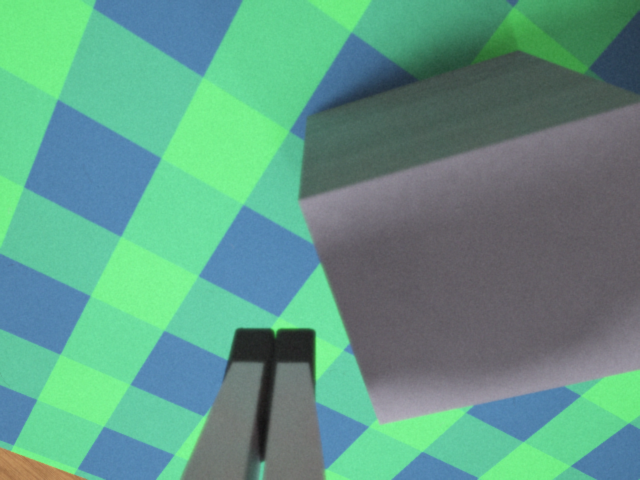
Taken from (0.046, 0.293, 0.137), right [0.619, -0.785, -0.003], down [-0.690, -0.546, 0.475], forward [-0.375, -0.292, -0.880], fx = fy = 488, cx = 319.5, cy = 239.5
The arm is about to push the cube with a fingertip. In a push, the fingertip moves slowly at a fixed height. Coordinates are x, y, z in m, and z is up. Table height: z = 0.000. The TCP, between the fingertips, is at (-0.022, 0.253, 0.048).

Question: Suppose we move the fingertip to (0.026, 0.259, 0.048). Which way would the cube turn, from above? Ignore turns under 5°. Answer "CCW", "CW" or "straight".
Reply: CW
